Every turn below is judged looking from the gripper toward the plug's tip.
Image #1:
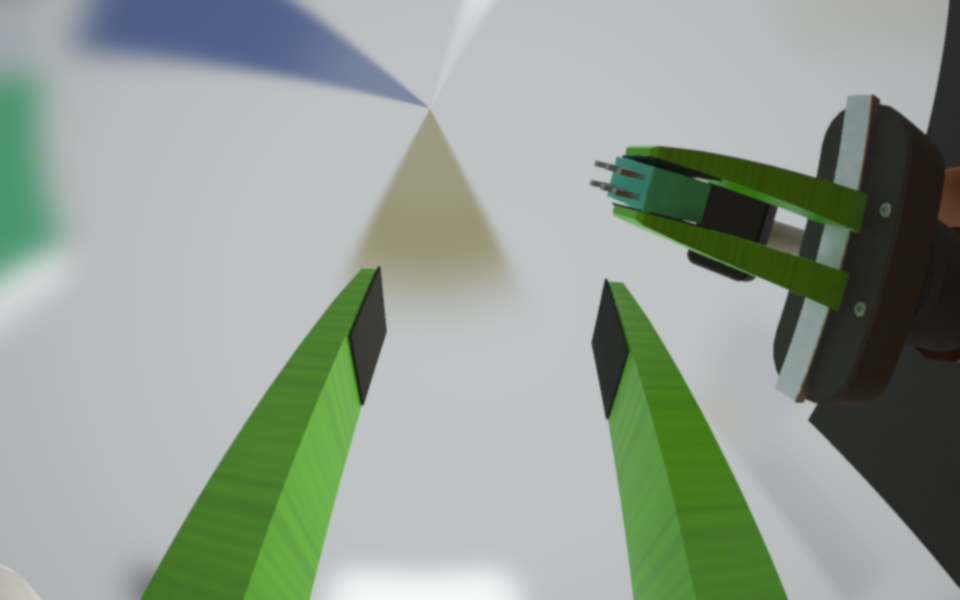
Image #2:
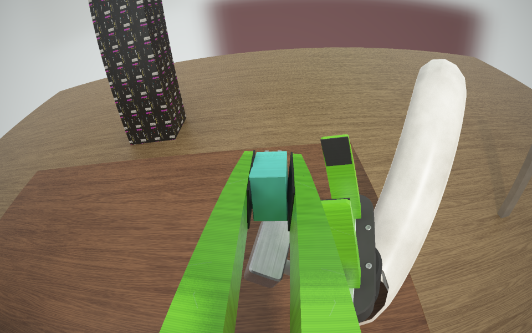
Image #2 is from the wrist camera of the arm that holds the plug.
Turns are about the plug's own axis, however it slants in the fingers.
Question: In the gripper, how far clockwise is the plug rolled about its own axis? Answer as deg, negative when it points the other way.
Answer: -6.1
